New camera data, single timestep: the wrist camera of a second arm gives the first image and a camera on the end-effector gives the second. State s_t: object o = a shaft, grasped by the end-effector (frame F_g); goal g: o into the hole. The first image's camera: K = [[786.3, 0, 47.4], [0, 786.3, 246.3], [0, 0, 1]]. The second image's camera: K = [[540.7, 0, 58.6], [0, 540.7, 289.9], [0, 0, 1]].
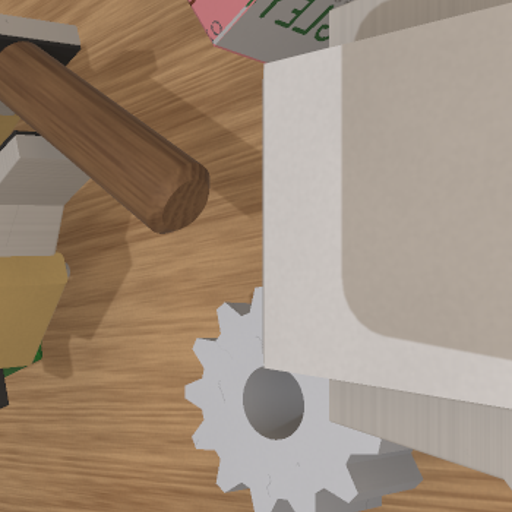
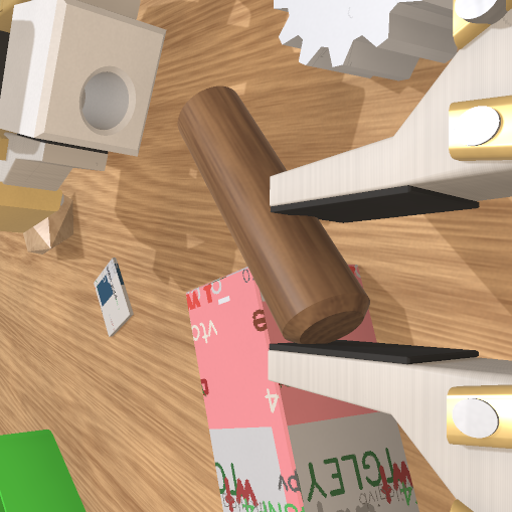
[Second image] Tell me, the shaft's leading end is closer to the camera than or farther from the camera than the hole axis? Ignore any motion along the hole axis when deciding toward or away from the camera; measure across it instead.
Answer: farther

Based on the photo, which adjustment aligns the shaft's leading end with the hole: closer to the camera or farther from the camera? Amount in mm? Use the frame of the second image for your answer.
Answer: 4.0 mm closer

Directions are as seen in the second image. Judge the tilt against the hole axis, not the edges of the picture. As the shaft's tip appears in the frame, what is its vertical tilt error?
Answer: Tip tilted up

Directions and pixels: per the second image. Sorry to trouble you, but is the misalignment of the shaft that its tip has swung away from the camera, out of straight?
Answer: Yes

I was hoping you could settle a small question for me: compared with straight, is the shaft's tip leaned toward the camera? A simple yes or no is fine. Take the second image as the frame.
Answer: No

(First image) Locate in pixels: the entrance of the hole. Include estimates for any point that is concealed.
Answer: [354, 185]

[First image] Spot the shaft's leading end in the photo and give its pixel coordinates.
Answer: [186, 205]

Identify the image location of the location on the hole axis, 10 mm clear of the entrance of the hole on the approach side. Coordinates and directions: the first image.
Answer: [293, 189]

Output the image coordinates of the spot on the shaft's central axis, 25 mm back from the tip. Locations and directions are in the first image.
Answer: [103, 139]

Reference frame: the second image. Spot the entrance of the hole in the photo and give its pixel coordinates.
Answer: [108, 101]

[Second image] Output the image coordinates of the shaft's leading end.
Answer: [205, 109]

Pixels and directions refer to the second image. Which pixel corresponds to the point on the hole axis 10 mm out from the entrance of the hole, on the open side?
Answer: [127, 103]

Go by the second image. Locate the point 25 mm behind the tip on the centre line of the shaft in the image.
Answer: [248, 184]

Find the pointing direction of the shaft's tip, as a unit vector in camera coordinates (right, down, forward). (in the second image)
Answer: [-0.19, -0.79, 0.58]

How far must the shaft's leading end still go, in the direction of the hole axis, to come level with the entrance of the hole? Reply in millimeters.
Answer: 36.3 mm

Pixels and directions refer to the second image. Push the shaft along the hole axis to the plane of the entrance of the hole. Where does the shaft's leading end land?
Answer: [120, 100]

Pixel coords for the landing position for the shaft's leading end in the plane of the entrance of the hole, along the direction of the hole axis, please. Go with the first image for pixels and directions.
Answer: [371, 193]
